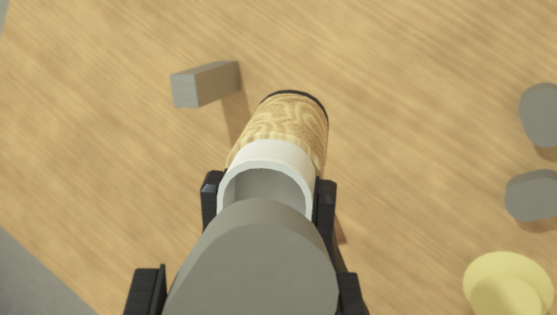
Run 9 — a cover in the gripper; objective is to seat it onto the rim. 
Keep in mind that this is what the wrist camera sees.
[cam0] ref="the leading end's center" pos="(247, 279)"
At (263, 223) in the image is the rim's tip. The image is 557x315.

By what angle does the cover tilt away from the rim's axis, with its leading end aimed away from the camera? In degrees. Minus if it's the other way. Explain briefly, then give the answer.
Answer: Leading end at (247, 279)
10 mm back along its center line: (247, 295)
If it were straight, that would be at (240, 301)
The difference has a component of 6.6 px nearer to the camera
At about 3.34 px/mm, that's 6.6 / 3.34 = 2.0 mm
Its rear end leans asin(2.0 / 10) = 12° that way, so its leading end points further from the camera
So: +12
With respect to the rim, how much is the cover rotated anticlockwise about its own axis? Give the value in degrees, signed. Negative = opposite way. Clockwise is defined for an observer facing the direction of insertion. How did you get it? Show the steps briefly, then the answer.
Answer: Across its leading end, its midline runs from (193, 247) to (299, 310)
Matched to the rim, that would run from (183, 277) to (310, 281)
So it's rolled about 30° clockwise
So: -30
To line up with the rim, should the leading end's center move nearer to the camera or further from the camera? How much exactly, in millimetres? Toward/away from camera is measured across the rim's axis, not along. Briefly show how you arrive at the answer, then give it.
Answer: Leading end at (247, 279), rim at (263, 223)
Gap along the axis ≈ 29.0 mm
Pushed straight on, it lands at (263, 229)
Its miss has a component of 6.0 px further from the camera
Scale that way ≈ 2.79 px/mm
Offset = 6.0 / 2.79 = 2.2 mm
So: nearer, 2.2 mm
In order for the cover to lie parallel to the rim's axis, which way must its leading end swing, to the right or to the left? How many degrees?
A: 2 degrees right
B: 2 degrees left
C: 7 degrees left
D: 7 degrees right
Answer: D
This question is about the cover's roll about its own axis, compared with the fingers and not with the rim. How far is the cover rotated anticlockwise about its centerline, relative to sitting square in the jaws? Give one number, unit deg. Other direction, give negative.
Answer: -31
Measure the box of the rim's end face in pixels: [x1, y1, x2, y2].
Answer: [216, 160, 311, 280]
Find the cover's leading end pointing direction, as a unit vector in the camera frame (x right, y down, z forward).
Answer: [-0.05, -0.19, 0.98]
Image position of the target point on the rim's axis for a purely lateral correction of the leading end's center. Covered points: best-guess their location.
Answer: (247, 272)
